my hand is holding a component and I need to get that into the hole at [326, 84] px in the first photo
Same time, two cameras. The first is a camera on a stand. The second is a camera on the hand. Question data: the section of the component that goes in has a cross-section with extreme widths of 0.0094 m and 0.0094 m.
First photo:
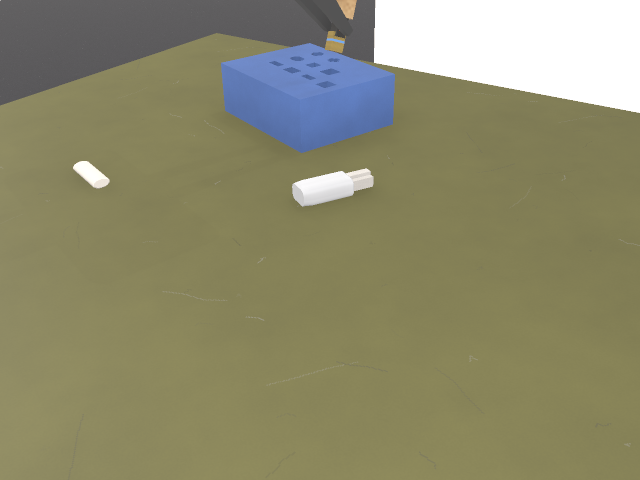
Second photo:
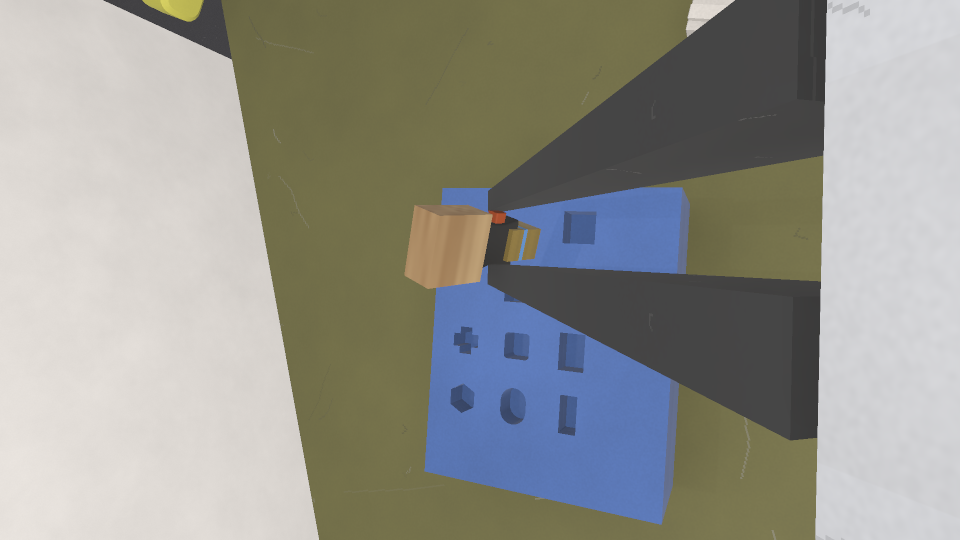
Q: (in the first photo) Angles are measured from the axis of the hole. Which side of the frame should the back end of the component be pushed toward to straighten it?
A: Left
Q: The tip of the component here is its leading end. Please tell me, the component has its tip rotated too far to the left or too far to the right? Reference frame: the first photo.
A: Too far to the left.
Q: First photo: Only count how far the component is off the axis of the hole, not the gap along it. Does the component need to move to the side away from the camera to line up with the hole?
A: No
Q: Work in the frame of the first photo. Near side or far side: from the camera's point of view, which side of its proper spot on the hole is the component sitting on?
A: Far side
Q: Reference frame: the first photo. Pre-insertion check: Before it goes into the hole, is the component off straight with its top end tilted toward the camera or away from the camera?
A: Its top end is tilted 20° away from the camera.
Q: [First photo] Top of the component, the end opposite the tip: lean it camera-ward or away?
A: Camera-ward
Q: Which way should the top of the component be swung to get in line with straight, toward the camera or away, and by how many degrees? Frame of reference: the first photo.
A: Toward the camera, 20°
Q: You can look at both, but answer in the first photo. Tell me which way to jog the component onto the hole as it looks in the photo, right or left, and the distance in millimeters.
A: Left, 5.3 millimeters
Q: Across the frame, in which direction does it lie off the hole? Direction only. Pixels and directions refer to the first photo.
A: right
